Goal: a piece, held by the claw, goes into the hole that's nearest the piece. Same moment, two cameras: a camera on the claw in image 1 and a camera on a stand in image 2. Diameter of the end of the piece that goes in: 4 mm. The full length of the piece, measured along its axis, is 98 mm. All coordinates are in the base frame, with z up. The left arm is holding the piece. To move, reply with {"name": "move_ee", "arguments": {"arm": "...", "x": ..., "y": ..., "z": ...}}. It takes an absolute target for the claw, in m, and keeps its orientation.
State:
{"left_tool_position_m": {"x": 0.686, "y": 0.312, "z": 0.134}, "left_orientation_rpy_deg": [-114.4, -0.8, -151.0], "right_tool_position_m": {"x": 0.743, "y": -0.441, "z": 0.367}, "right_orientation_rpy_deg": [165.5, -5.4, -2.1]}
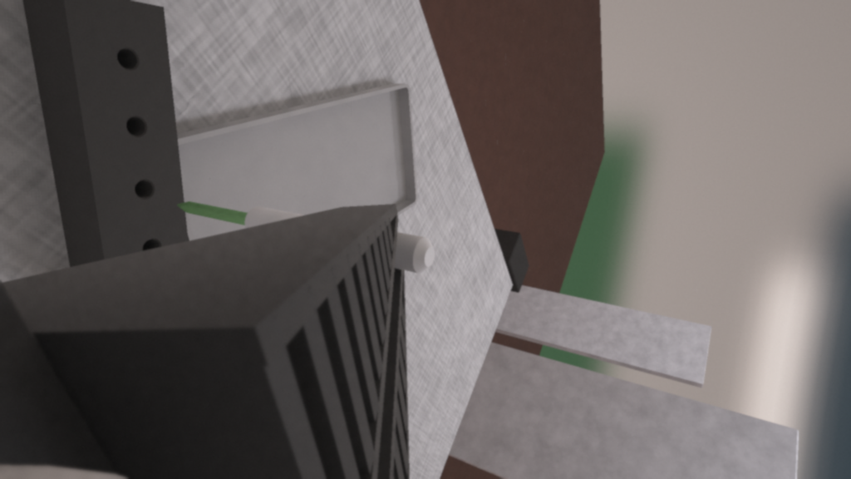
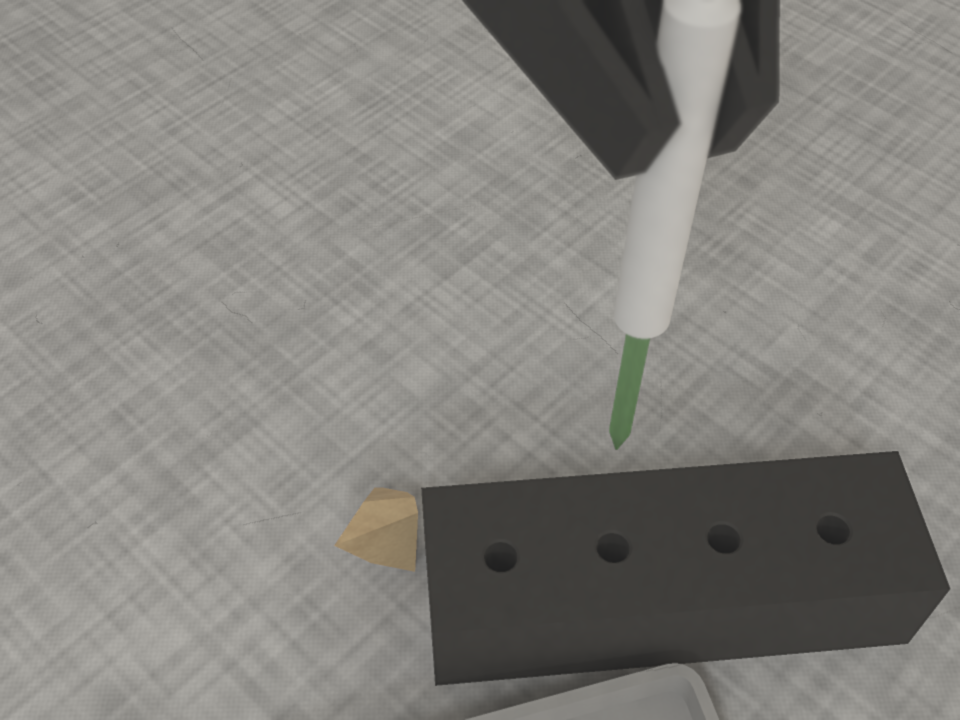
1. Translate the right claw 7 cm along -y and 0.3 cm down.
{"name": "move_ee", "arguments": {"arm": "right", "x": 0.743, "y": -0.511, "z": 0.364}}

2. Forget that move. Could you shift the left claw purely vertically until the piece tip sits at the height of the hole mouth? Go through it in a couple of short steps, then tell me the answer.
Now at {"x": 0.686, "y": 0.312, "z": 0.134}
Move by {"x": 0.000, "y": 0.000, "z": -0.028}
x: 0.686 + 0.000 = 0.686
y: 0.312 + 0.000 = 0.312
z: 0.134 - 0.028 = 0.106
So: {"name": "move_ee", "arguments": {"arm": "left", "x": 0.686, "y": 0.312, "z": 0.106}}

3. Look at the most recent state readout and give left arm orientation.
[-114.4, -0.8, -151.0]
